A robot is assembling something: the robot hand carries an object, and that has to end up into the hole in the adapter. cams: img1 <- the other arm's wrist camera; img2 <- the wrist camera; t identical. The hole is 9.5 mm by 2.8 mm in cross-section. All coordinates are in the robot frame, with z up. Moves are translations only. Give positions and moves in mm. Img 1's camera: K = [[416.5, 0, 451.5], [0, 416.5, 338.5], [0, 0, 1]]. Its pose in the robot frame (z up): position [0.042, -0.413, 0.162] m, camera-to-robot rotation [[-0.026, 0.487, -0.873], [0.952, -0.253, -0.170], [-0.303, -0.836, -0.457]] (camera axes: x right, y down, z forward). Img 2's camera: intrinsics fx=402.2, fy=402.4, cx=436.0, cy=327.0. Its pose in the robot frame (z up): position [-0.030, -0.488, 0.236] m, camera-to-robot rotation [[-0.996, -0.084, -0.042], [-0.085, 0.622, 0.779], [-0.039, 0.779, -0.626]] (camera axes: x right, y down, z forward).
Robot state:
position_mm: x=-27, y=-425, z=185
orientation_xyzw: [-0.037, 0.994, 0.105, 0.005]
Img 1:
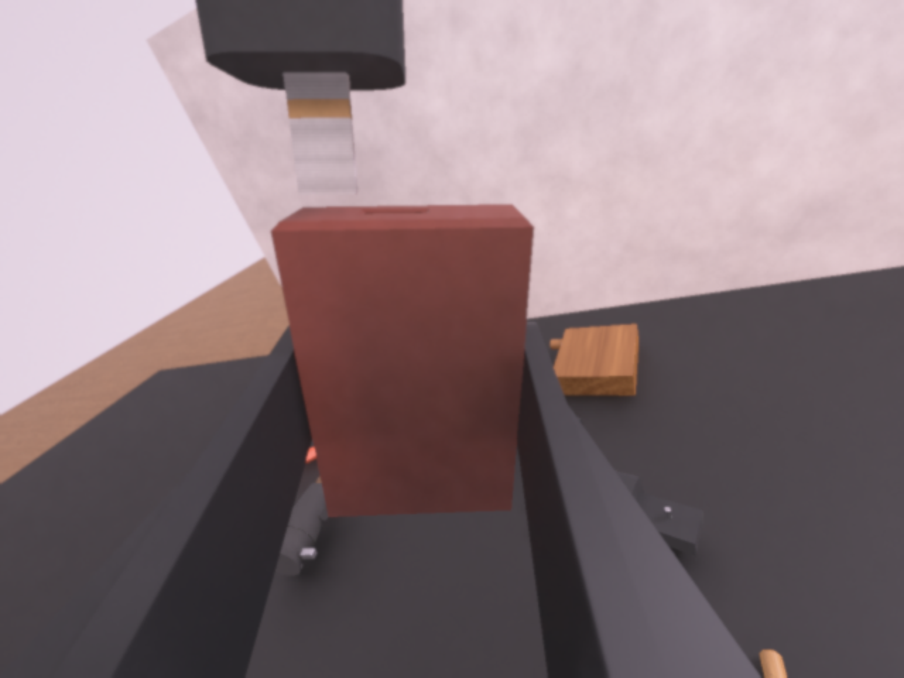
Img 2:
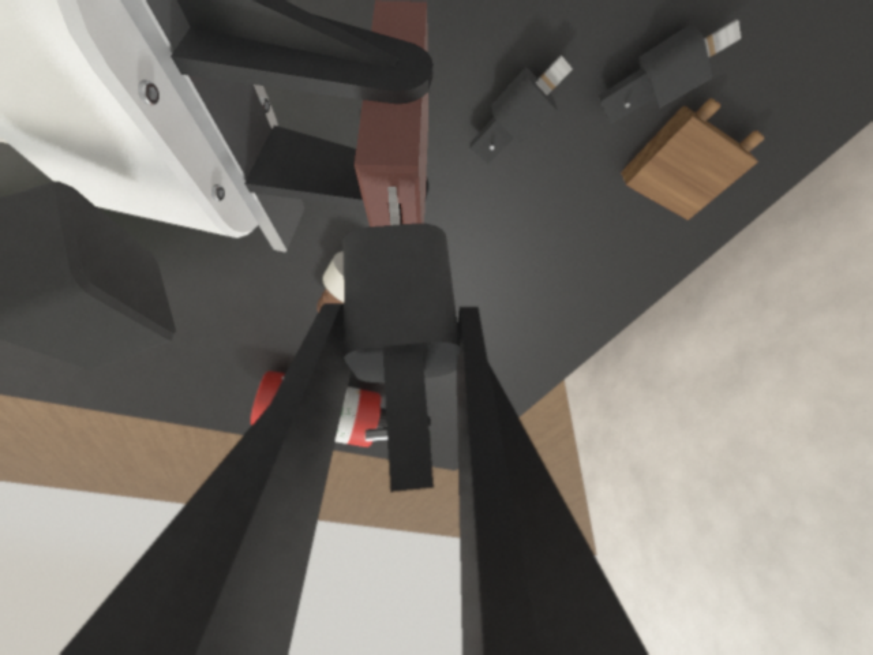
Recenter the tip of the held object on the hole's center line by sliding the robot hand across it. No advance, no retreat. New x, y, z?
x=-27, y=-416, z=182
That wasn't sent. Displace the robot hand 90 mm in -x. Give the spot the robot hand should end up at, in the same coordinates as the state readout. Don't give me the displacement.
x=-117, y=-425, z=185
